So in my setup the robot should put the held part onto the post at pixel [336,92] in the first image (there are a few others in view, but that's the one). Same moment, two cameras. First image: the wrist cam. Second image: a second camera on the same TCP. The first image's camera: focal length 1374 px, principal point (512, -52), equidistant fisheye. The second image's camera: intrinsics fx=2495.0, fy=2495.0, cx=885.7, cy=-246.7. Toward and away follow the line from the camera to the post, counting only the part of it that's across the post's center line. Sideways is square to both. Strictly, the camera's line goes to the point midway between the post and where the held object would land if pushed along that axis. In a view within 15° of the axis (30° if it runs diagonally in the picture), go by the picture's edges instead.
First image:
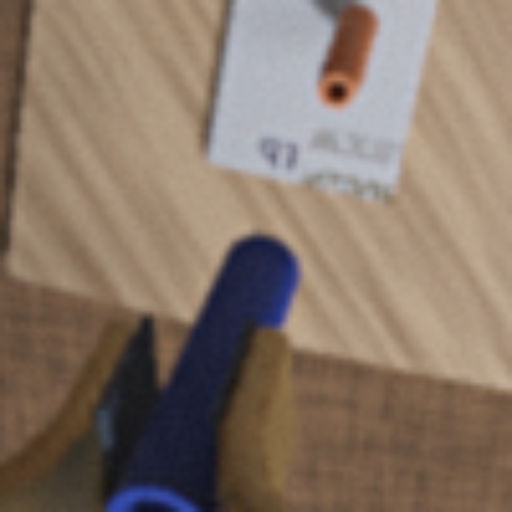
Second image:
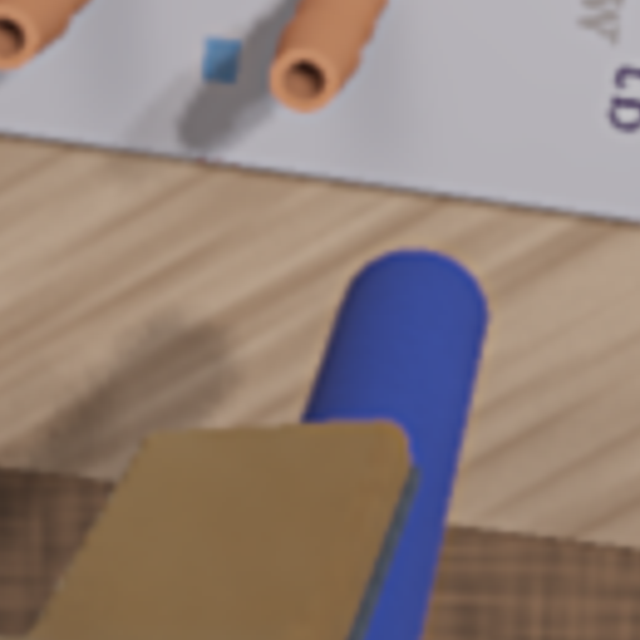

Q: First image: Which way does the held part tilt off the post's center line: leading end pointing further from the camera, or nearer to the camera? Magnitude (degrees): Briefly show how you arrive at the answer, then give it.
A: If it were straight, the held part would be seen about 31° from end-on
It's seen about 32° from end-on
Its rear end leans 32 - 31 = 1° further from the camera, so its leading end points nearer to the camera
Answer: Nearer, 1 degree
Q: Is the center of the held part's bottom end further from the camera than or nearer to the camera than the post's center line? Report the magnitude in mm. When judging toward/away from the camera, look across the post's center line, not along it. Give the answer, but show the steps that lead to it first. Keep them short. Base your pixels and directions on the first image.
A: The first image: leading end at (262, 267), post at (336, 92)
The second image: leading end at (414, 313), post at (304, 80)
Let g be the gap along the axis, d the offset away from the first image's camera, and s the offset to the right in the first image
s ≈ -1.7 mm
In the first image it looks 20.9 mm out along the axis: 0.39 g + 0.92 d + 0.01 s = 20.9
In the second image it looks 9.4 mm out along the axis: 0.38 g - 0.18 d - 0.91 s = 9.4
Solving: g = 26.2 mm, d = 11.6 mm
Answer: Further, 11.6 mm
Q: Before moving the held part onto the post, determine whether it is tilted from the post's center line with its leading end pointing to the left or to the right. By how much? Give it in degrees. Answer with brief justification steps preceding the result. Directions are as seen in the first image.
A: Leading end at (262, 267)
30 mm back along its center line: (199, 423)
If it were straight, that would be at (210, 424)
The difference has a component of 10.5 px to the left
At about 11.01 px/mm, that's 10.5 / 11.01 = 1.0 mm
Its rear end leans asin(1.0 / 30) = 2° that way, so its leading end points to the right
Answer: Right, 2 degrees
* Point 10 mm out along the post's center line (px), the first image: (326, 123)
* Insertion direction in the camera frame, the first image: [0.00, -0.27, 0.96]
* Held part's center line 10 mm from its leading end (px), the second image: (391, 400)
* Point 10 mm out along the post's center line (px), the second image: (276, 135)
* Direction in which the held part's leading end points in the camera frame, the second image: [-0.05, -0.25, 0.97]
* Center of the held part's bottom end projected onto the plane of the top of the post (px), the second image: (466, 146)
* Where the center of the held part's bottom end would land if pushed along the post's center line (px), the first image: (296, 168)
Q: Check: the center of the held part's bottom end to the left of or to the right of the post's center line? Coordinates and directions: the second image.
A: Right
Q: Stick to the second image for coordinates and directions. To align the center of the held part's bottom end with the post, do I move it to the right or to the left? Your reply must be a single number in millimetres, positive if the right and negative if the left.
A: -11.8
